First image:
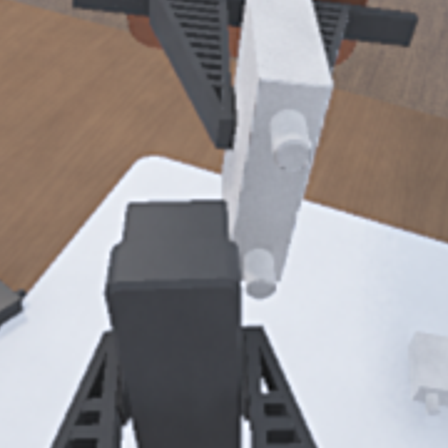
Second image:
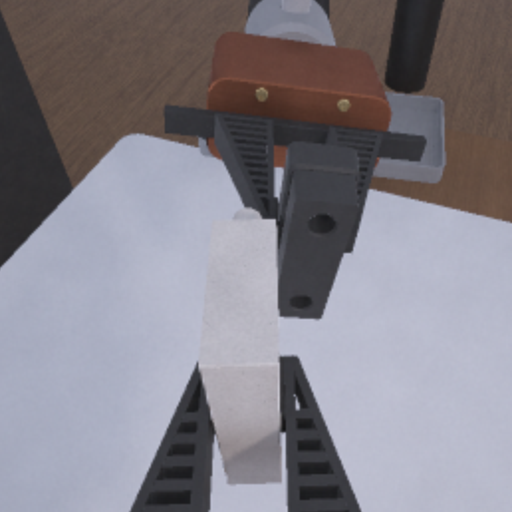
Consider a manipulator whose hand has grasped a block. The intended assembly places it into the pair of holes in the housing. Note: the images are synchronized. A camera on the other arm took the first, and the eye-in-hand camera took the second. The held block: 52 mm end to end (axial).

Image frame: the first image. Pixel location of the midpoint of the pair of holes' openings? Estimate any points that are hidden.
(186, 312)

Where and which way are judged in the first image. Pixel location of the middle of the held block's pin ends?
(275, 231)

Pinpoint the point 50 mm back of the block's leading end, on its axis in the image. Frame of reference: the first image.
(260, 102)

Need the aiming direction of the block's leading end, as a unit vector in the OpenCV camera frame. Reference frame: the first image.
[0.05, 0.75, -0.65]

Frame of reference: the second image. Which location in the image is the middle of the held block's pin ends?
(252, 271)

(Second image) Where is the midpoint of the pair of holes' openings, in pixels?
(310, 268)

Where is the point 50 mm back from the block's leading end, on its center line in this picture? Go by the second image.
(248, 429)

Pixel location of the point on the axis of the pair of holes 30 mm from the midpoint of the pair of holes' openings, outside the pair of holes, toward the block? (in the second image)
(314, 348)

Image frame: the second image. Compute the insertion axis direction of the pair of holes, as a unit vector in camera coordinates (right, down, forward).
[-0.03, -0.84, 0.54]

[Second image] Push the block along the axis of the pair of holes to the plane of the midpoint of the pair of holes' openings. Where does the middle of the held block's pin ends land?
(252, 239)

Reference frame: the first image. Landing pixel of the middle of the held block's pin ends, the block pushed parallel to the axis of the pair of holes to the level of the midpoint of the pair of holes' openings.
(280, 269)

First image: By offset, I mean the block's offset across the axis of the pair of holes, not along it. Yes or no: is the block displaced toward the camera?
Yes

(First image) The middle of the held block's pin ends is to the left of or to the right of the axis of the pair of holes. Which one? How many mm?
Right, 19.7 mm

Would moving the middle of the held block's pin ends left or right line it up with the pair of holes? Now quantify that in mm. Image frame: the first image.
Left, 19.7 mm

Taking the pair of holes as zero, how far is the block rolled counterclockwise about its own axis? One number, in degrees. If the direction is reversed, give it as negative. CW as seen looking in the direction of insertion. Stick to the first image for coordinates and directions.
7.8

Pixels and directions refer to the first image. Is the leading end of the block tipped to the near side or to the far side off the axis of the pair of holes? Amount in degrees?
Far side, 5.1 degrees

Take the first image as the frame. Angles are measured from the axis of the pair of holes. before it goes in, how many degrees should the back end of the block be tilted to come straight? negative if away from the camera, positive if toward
-5.1°

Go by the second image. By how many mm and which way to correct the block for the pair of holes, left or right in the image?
17.7 mm right
